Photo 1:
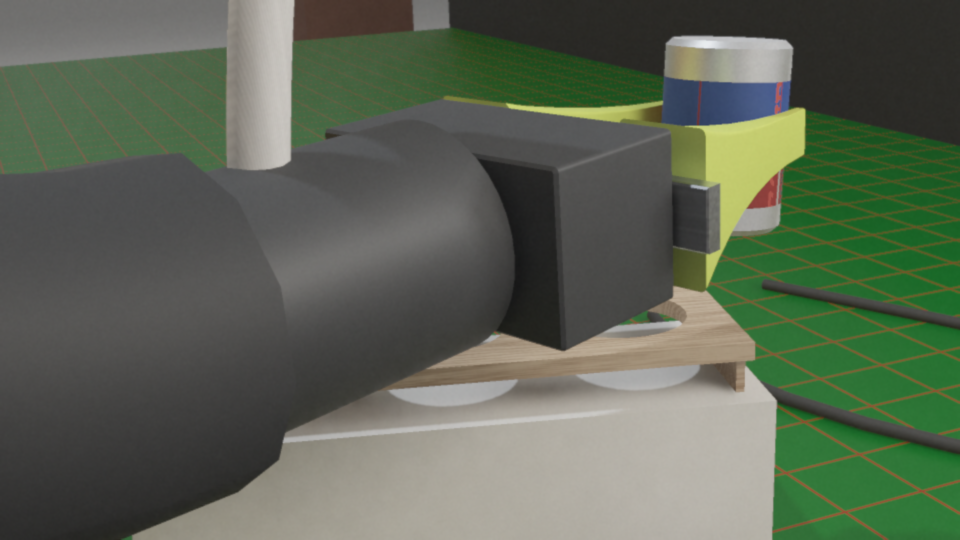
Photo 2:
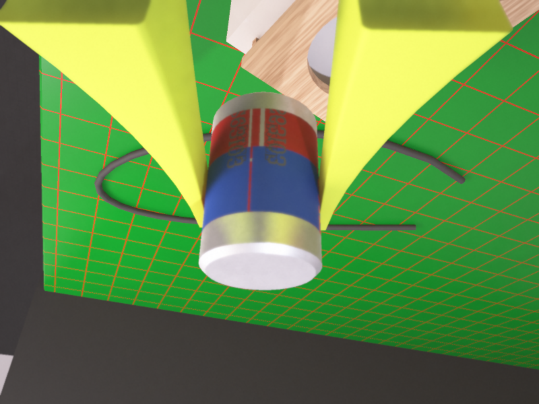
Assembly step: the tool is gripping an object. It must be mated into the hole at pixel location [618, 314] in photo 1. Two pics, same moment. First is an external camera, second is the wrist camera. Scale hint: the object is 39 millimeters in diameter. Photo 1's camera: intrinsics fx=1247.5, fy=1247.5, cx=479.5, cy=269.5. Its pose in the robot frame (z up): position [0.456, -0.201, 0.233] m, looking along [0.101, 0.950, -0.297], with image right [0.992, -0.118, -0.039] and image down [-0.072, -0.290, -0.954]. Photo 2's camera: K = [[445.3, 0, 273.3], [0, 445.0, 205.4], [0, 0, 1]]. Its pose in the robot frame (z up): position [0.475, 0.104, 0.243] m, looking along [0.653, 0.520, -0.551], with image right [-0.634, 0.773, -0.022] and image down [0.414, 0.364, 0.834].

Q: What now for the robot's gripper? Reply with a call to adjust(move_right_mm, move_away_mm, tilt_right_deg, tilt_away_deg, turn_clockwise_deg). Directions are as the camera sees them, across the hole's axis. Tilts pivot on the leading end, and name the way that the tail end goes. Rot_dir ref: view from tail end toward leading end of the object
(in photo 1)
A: adjust(-32.8, 24.2, -3, -5, 0)
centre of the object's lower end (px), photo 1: (716, 225)
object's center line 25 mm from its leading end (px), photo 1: (721, 148)
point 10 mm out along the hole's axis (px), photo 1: (618, 287)
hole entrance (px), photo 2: (363, 58)
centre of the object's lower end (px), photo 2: (265, 124)
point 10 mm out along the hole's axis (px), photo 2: (365, 74)
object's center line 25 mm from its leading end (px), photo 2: (263, 180)
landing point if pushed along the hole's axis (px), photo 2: (268, 56)
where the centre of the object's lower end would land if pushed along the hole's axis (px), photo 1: (714, 339)
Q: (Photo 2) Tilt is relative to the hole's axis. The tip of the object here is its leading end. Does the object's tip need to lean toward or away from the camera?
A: It needs to lean away from the camera.
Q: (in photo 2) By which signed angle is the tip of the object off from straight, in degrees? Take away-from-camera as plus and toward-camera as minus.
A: -5.5°
